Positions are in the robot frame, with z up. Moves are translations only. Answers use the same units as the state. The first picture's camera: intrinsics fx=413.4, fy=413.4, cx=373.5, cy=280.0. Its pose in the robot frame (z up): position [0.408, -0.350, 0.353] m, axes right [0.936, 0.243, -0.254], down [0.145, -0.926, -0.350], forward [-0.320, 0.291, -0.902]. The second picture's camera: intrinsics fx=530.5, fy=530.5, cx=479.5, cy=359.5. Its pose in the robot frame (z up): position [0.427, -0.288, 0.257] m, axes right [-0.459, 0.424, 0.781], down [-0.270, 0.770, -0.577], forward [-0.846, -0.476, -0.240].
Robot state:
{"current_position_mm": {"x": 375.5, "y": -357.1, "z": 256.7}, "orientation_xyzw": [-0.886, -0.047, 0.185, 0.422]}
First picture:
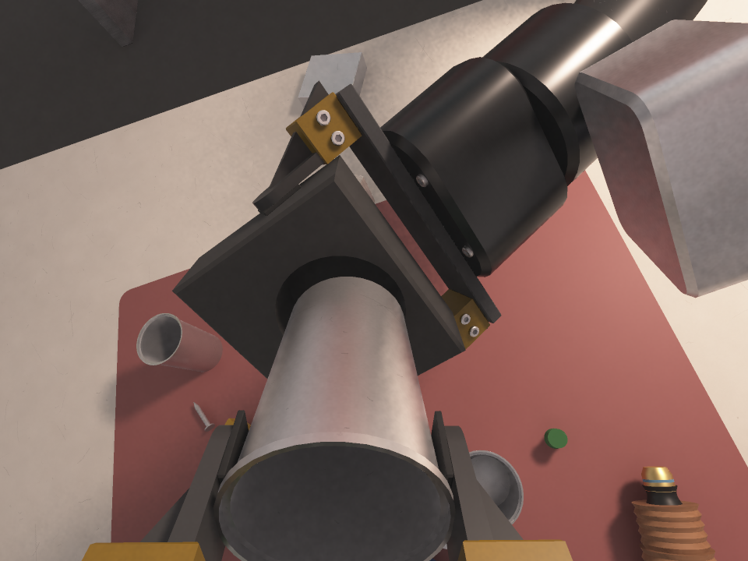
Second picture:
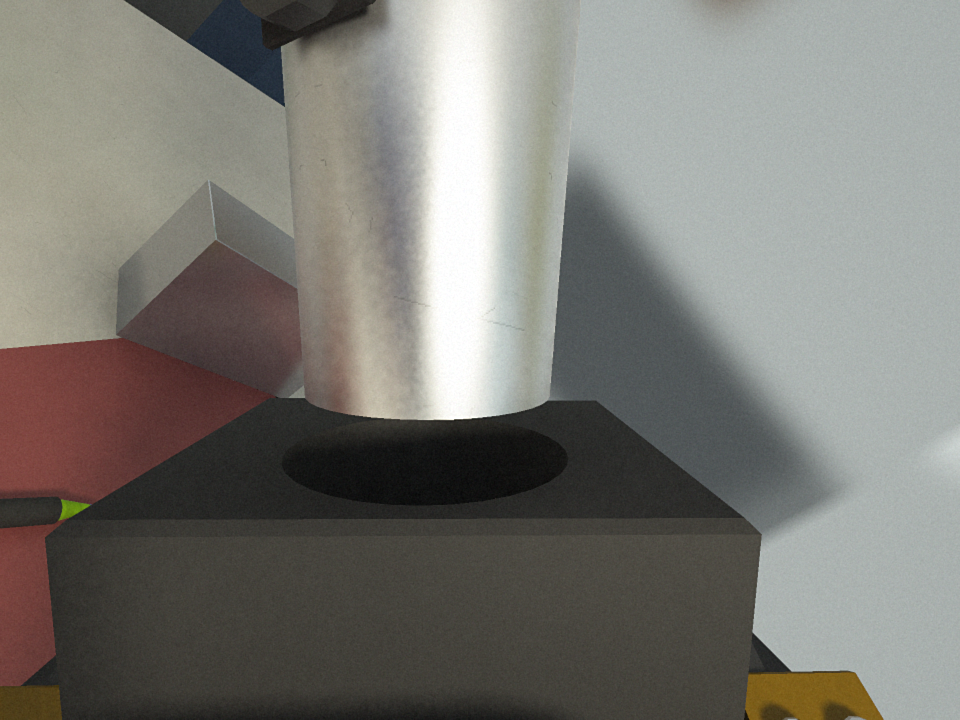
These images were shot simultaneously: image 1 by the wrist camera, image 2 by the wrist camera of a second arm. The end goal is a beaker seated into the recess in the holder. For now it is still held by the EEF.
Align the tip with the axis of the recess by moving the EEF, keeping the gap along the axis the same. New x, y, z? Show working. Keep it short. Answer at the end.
Now at {"x": 375.5, "y": -357.1, "z": 256.7}
Move by {"x": -2.7, "y": -2.3, "z": -0.9}
x: 375.5 - 2.7 = 372.8
y: -357.1 - 2.3 = -359.4
z: 256.7 - 0.9 = 255.8
Answer: {"x": 372.8, "y": -359.4, "z": 255.8}
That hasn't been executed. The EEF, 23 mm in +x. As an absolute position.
{"x": 398.5, "y": -357.1, "z": 256.7}
